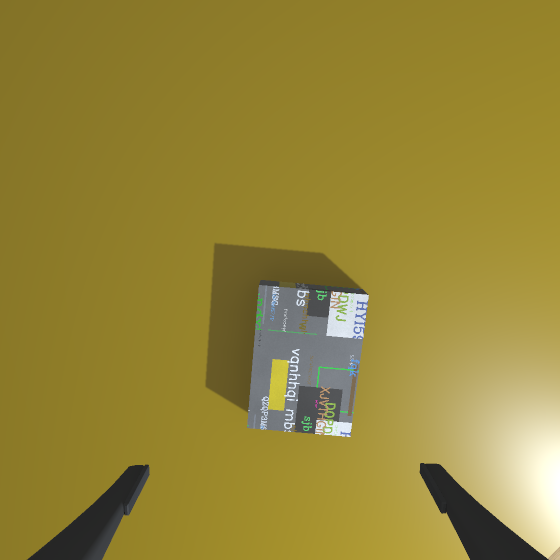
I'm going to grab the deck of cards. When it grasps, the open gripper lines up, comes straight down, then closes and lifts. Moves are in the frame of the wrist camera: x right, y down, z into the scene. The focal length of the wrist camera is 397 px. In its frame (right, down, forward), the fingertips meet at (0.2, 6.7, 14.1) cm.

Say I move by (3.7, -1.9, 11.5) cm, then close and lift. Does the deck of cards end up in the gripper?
No
